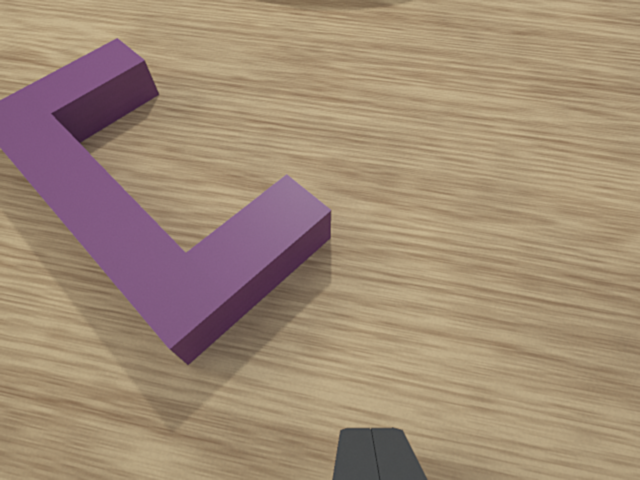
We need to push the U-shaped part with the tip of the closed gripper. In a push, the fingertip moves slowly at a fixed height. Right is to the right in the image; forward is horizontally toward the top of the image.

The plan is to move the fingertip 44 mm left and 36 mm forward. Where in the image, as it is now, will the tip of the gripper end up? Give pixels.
(204, 295)

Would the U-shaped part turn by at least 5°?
No

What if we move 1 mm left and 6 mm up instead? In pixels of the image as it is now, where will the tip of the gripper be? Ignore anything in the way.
(368, 432)
